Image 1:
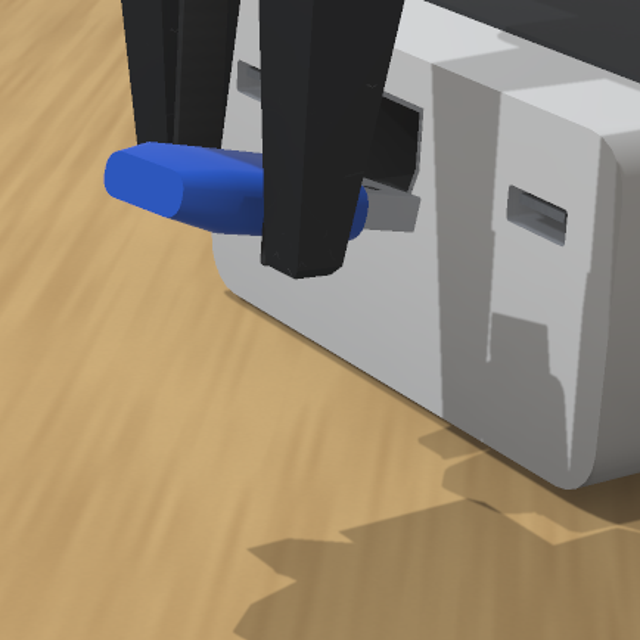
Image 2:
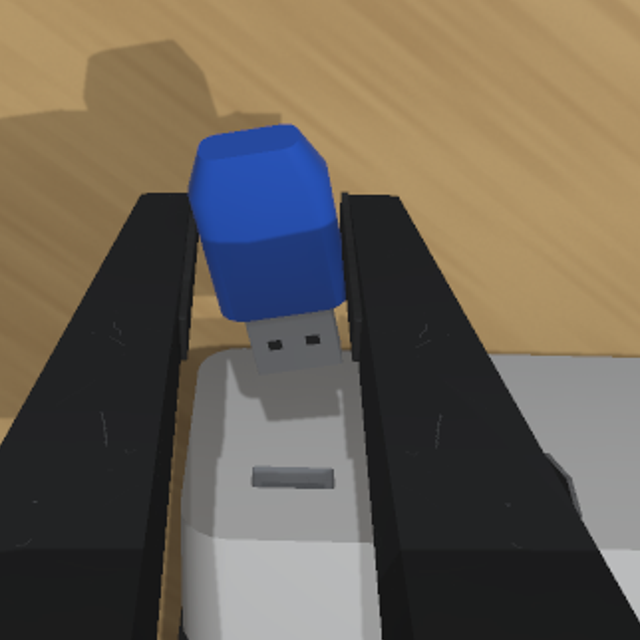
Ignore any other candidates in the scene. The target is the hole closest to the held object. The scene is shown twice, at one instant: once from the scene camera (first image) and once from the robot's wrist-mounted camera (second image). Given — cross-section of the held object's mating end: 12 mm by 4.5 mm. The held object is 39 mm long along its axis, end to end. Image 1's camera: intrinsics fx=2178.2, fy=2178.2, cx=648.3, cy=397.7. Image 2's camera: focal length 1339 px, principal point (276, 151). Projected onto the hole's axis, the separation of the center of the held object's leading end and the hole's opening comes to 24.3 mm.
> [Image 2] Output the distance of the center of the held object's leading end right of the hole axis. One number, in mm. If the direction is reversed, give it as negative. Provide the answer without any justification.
+0.6
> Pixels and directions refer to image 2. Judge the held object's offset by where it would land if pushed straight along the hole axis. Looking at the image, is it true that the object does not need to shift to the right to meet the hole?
Yes
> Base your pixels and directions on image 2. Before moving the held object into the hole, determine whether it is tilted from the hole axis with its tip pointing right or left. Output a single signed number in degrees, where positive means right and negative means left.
+11
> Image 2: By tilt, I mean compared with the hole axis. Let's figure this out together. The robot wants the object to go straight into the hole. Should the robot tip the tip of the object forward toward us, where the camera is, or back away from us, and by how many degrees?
Forward toward us, 13 degrees.
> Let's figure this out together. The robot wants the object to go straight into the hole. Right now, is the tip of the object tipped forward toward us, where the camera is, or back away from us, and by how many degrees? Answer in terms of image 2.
Back away from us, 13 degrees.
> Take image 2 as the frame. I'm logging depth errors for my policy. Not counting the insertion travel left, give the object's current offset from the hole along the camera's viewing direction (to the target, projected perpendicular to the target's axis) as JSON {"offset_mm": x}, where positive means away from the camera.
{"offset_mm": -4.4}
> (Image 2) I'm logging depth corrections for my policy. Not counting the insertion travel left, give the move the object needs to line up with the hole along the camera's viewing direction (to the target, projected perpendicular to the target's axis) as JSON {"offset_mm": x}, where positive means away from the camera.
{"offset_mm": 4.4}
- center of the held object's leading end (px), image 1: (383, 203)
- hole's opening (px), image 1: (536, 215)
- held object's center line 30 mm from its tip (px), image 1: (205, 188)
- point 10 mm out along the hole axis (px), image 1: (475, 224)
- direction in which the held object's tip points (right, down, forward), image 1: [0.57, -0.02, 0.82]
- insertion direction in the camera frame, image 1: [0.75, -0.17, 0.64]
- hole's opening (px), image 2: (293, 477)
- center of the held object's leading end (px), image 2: (300, 359)
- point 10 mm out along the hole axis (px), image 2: (294, 423)
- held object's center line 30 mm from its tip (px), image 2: (261, 198)
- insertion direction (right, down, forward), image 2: [-0.01, 0.91, 0.41]
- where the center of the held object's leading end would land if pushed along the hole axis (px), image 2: (296, 496)
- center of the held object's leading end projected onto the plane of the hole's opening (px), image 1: (536, 182)
